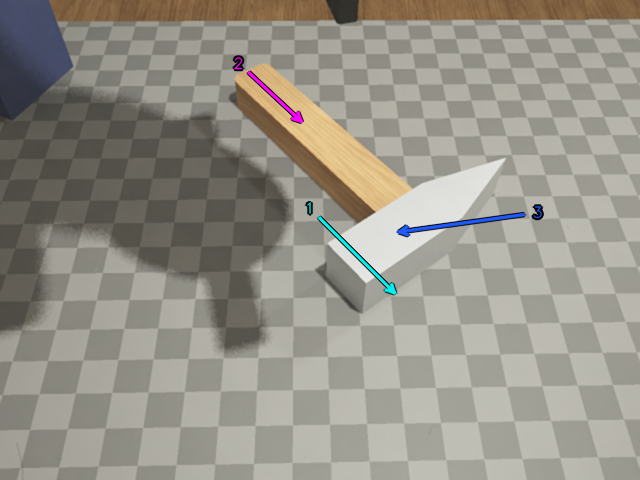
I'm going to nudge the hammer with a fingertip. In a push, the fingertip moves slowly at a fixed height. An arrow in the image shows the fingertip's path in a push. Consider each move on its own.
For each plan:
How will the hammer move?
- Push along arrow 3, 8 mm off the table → It slides, and turns counterclockwise by about 35° (seen from above).
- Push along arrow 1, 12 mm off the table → It slides, and turns counterclockwise by about 40° (seen from above).
